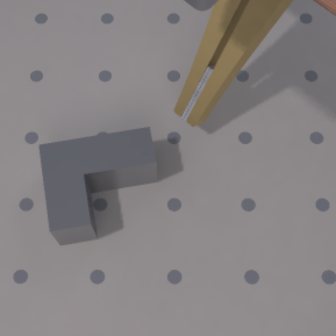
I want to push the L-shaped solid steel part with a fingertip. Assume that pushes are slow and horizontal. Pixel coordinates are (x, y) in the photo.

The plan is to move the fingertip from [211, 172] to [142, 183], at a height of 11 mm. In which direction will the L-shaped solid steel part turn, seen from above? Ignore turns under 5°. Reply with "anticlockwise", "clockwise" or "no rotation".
no rotation
